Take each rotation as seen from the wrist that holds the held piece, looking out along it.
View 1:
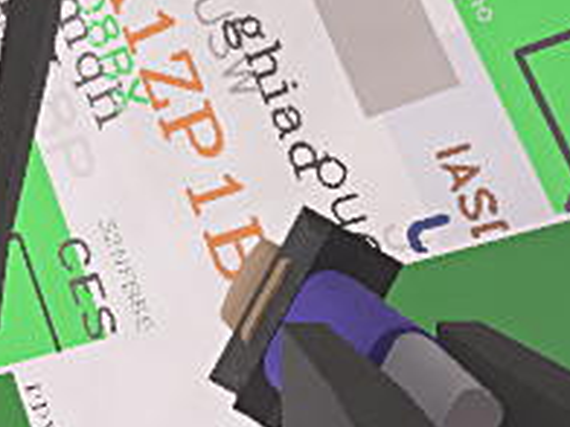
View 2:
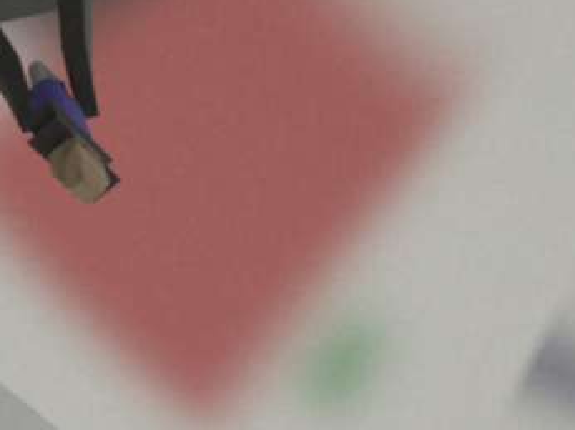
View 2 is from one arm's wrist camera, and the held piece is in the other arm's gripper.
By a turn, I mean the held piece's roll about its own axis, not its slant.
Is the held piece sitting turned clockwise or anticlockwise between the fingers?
clockwise
